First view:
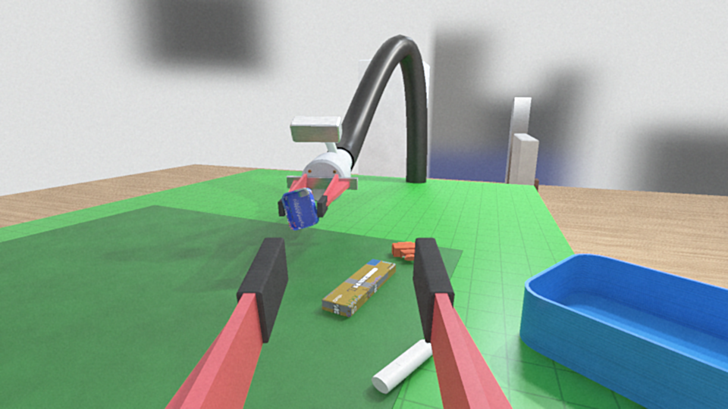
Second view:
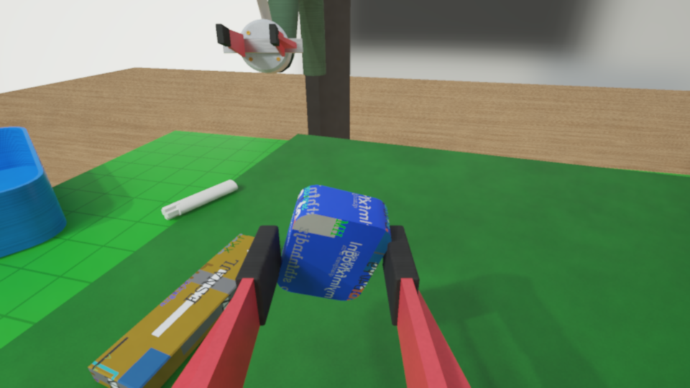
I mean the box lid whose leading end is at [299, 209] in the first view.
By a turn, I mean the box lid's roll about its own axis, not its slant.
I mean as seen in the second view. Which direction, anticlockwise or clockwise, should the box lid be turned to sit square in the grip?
anticlockwise
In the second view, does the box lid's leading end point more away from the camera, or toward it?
away
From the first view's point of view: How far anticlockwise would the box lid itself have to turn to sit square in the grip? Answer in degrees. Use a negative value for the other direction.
-17.2
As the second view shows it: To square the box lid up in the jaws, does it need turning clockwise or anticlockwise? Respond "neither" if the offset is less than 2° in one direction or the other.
anticlockwise
